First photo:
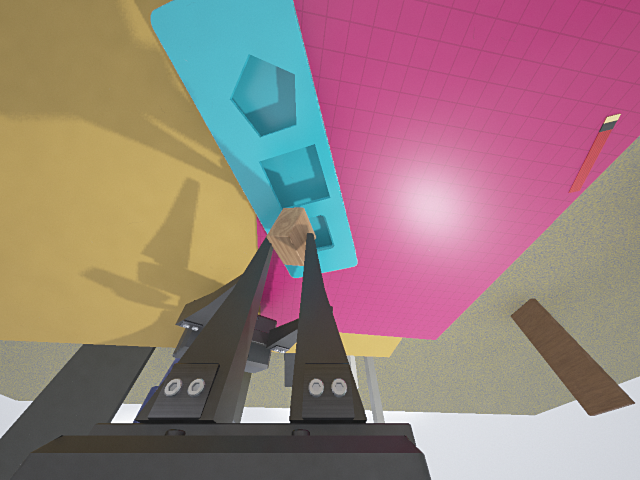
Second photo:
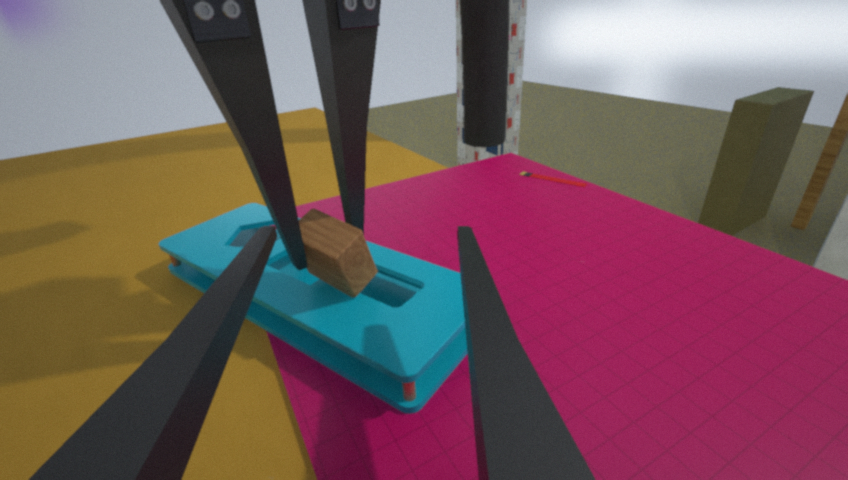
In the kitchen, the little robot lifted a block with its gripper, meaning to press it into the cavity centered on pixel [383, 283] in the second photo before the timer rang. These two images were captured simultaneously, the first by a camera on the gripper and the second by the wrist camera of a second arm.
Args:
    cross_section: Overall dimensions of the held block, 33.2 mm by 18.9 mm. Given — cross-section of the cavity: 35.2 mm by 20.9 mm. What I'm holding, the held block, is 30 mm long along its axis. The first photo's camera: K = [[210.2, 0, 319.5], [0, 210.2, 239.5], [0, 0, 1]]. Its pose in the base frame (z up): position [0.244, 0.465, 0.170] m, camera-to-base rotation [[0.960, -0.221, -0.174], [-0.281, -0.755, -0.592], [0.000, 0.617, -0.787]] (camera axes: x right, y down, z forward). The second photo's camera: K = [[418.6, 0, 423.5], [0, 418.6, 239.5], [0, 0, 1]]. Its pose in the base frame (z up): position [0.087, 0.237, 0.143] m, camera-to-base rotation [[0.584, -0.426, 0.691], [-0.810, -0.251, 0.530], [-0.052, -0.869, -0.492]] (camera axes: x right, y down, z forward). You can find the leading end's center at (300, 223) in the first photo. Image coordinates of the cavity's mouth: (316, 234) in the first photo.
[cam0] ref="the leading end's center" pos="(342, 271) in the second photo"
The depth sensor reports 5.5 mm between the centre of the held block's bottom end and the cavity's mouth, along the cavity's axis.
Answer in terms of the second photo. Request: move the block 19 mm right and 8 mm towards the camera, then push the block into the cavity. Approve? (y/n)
No. Swing the block's back end 10° right and 17° away from the camera, pivoting on its leading end. Then make that move, and push it straight in.

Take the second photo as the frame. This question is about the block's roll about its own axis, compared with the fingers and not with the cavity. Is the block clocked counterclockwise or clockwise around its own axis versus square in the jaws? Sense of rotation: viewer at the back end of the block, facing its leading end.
Counterclockwise

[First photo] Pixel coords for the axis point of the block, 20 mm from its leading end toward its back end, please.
(291, 241)

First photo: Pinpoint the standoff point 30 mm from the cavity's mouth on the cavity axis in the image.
(316, 258)

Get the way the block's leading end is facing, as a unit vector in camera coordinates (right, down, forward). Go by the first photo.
[0.28, -0.73, 0.62]

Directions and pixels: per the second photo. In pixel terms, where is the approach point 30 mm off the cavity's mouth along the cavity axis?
(376, 231)

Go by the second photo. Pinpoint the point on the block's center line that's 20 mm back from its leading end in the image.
(330, 246)

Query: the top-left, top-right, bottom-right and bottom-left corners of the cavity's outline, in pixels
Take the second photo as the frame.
(343, 283), (371, 264), (423, 284), (397, 306)

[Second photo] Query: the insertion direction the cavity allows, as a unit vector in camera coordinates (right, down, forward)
[0.05, 0.87, 0.49]

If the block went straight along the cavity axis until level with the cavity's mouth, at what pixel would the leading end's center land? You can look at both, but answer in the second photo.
(344, 280)

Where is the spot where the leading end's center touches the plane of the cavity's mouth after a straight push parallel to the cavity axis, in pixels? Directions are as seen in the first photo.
(300, 219)
